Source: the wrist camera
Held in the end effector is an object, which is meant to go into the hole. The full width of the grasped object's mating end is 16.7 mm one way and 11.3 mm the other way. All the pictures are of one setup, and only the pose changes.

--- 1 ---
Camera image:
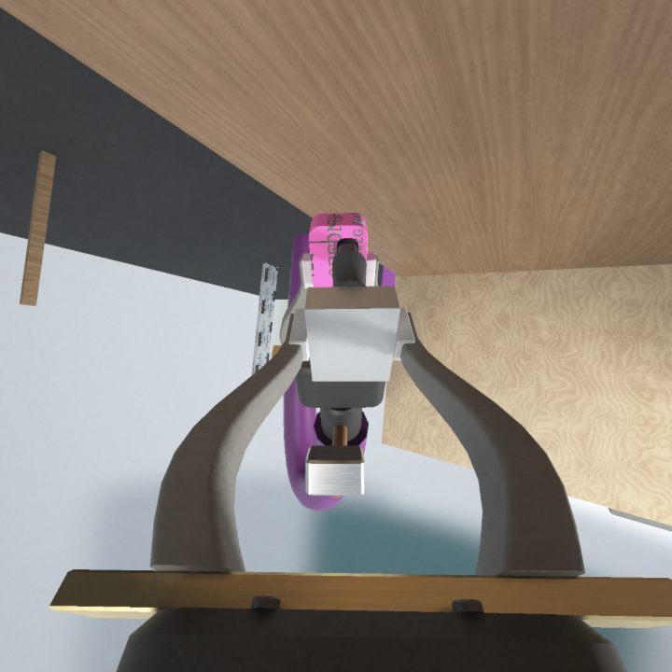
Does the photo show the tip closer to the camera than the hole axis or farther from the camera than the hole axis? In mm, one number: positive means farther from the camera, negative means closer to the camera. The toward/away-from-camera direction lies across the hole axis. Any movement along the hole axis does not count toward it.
0
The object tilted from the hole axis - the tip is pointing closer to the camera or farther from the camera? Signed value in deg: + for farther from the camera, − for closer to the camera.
0
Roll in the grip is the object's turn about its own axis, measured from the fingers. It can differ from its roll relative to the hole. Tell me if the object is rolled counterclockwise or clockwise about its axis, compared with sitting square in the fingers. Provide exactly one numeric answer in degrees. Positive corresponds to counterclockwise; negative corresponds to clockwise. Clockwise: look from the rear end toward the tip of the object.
0
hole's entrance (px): (347, 252)

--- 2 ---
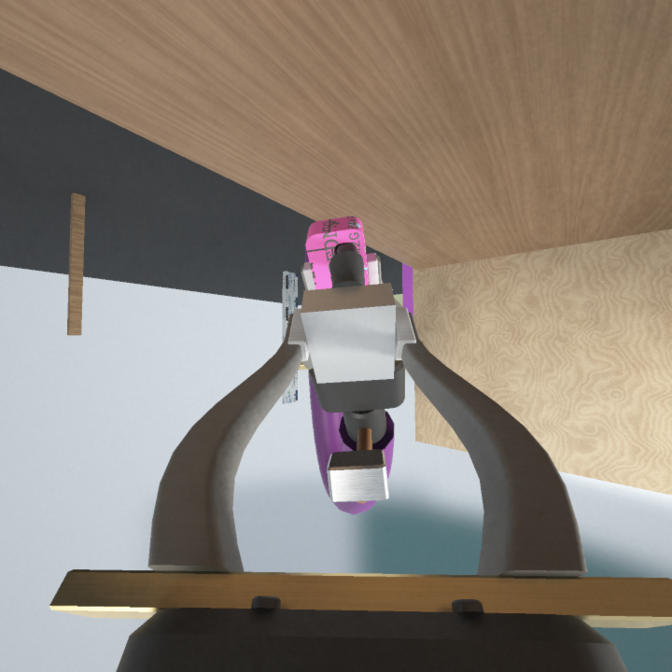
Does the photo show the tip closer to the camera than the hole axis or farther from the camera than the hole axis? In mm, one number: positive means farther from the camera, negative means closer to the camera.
-1
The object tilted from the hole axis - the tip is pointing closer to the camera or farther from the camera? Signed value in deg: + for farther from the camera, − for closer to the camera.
0
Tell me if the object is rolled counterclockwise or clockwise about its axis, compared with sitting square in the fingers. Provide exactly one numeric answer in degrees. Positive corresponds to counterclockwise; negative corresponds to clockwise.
5
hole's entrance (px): (346, 257)
